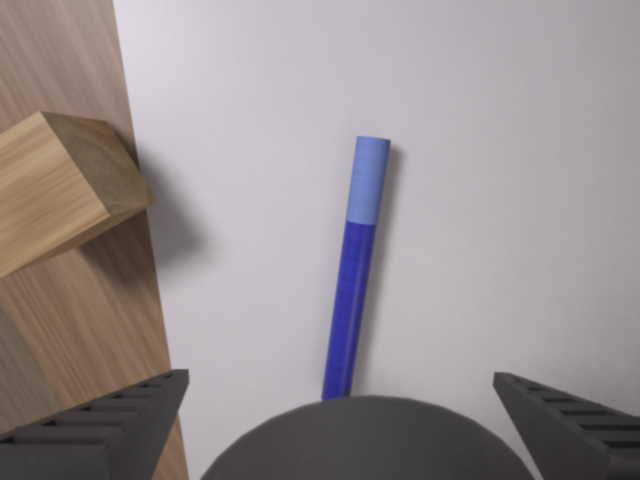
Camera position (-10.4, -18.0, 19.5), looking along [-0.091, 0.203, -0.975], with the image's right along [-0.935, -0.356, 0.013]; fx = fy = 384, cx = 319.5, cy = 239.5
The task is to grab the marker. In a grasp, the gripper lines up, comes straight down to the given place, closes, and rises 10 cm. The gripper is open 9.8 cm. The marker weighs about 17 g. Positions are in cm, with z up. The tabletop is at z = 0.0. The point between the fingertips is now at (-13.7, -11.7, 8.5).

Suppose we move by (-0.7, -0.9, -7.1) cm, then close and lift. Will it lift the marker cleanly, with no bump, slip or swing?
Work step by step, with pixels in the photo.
Open fingertips: (253, 284) and (449, 287)
Their height above the table: 1.4 cm
Way in: clear.
The fingers overlap it by 0.2 cm from their tips.
They meet a corner or a slope.
That's too steep for friction to hold.
Answer: No.

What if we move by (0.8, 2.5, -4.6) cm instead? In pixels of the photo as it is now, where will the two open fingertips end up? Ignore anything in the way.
(189, 359) and (407, 361)

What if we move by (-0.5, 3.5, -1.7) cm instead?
(188, 432) and (443, 434)

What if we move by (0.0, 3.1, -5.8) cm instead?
(209, 361) and (410, 364)

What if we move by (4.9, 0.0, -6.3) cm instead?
(130, 266) and (339, 269)
